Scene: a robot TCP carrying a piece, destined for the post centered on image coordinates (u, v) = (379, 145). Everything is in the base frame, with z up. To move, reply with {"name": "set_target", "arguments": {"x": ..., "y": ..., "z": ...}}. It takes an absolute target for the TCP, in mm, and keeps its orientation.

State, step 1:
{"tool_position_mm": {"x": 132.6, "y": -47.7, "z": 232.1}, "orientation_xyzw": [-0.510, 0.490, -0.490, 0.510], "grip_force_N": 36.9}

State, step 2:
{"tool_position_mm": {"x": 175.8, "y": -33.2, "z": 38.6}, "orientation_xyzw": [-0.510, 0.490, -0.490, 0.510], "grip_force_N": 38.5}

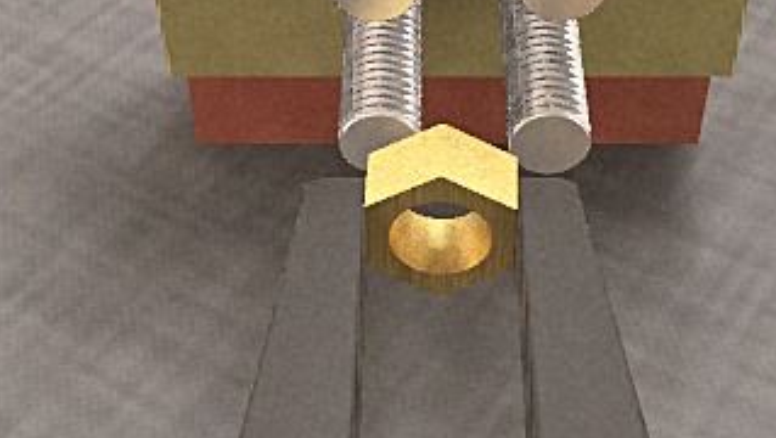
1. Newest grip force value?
38.5 N
